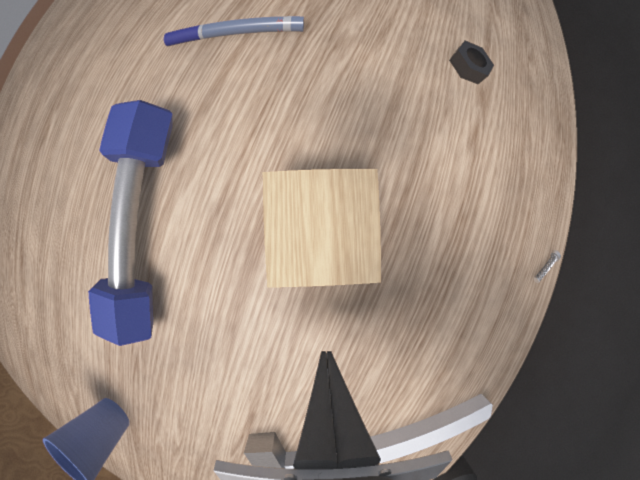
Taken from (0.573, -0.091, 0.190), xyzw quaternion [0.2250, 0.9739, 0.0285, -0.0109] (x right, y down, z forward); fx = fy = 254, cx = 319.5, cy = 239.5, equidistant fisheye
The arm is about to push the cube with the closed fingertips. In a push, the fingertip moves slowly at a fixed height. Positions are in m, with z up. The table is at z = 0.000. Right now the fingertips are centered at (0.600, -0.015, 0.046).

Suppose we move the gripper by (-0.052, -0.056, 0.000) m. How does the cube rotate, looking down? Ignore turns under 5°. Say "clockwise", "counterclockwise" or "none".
counterclockwise

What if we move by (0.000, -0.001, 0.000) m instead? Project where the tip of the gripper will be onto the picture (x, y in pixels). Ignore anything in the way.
(325, 354)

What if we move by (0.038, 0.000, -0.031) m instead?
(278, 354)

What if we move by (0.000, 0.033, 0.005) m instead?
(347, 394)

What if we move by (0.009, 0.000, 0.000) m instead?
(313, 360)

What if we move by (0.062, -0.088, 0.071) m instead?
(98, 300)

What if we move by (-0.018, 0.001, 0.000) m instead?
(351, 344)

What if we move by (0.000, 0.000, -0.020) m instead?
(324, 341)
